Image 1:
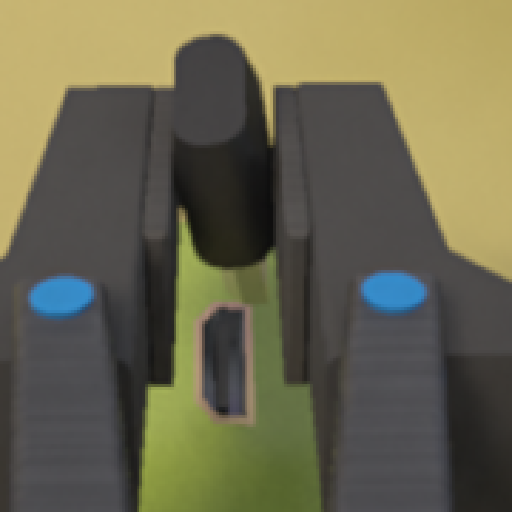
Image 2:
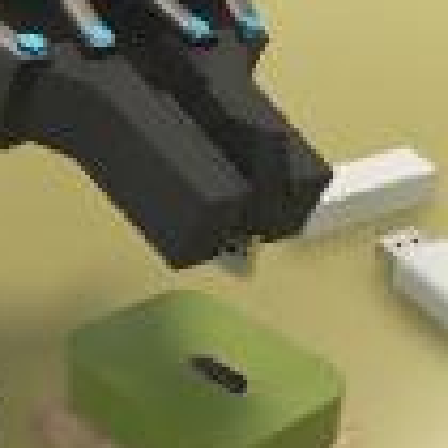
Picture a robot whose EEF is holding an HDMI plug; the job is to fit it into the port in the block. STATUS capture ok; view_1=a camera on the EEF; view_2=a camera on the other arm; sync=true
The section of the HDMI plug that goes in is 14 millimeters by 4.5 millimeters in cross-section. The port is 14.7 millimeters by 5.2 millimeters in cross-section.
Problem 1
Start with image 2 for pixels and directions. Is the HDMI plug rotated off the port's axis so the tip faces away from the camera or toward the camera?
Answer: Toward
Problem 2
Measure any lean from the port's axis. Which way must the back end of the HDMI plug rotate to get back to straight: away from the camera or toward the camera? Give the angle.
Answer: Toward the camera, 8°
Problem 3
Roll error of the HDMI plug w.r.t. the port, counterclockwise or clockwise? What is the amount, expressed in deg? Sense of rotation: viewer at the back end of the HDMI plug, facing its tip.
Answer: 0°
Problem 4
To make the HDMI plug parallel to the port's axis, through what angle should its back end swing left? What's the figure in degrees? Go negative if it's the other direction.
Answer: 8
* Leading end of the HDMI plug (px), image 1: [246, 250]
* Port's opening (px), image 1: [223, 360]
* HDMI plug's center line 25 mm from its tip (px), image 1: [211, 101]
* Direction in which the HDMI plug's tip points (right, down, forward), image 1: [0.14, 0.65, 0.75]
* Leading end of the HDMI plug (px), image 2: [223, 264]
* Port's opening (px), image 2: [220, 373]
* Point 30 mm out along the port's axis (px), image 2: [229, 233]
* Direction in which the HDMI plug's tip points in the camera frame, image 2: [-0.25, 0.91, 0.33]
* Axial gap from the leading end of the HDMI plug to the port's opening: 23.9 mm
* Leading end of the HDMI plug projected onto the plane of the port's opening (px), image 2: [217, 374]
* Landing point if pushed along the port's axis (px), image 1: [231, 361]
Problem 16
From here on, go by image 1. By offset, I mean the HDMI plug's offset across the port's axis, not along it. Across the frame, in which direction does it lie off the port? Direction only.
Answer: right
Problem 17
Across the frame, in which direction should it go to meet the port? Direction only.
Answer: left
